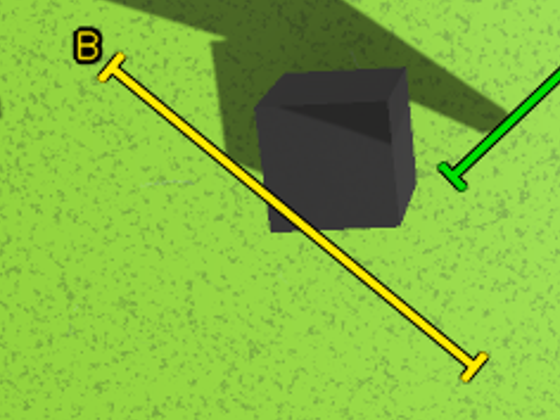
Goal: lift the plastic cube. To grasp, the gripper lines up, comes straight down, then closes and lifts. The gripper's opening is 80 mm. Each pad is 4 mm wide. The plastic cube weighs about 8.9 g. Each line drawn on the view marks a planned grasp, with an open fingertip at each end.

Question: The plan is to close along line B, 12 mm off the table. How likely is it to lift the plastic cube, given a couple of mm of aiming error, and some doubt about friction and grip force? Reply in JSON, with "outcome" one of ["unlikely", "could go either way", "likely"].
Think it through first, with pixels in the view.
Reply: Open fingertips: (111, 67) and (474, 366)
Way in: clear.
The fingers overlap it by 9 mm from their tips.
They only catch its edge, so the first finger pushes it aside.
Answer: {"outcome": "unlikely"}
